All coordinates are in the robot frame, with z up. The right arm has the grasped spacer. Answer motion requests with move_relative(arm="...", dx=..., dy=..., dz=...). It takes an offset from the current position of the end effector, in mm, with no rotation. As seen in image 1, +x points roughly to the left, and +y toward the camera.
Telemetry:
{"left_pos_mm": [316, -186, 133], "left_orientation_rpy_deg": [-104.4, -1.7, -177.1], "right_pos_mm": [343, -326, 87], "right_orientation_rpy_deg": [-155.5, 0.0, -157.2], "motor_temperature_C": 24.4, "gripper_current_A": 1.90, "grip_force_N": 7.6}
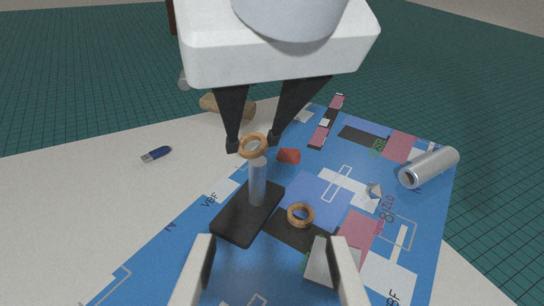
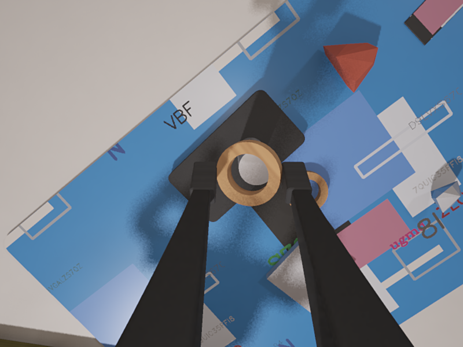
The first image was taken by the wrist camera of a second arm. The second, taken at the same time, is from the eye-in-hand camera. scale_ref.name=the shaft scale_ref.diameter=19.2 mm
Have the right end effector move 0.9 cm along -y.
move_relative(arm="right", dx=0, dy=-9, dz=0)
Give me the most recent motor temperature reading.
24.4 C
